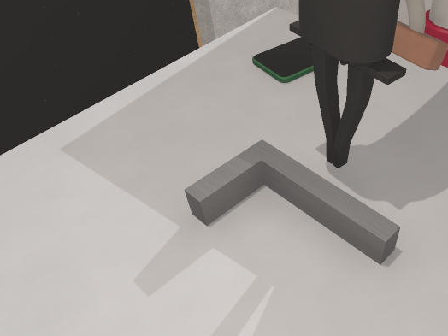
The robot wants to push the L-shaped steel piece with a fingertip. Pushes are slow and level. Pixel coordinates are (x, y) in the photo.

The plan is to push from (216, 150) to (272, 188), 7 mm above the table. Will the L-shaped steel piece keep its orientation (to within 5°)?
Yes.
